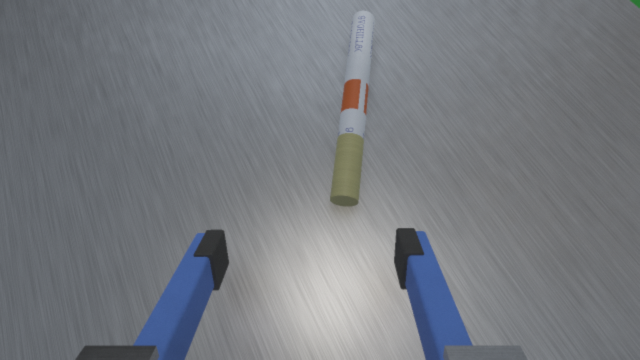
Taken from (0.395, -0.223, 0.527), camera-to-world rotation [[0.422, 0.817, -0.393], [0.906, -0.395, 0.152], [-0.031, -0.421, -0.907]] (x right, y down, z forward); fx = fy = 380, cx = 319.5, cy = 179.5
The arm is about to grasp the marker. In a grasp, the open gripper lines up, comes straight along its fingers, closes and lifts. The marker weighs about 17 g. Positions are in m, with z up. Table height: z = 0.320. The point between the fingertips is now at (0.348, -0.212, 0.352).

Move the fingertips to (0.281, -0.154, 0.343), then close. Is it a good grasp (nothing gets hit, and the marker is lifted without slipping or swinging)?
No.
